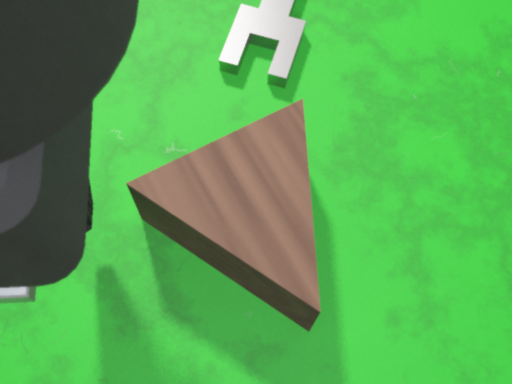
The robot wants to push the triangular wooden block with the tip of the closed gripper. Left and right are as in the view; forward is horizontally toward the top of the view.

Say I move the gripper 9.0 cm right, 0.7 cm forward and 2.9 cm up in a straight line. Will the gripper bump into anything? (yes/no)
yes
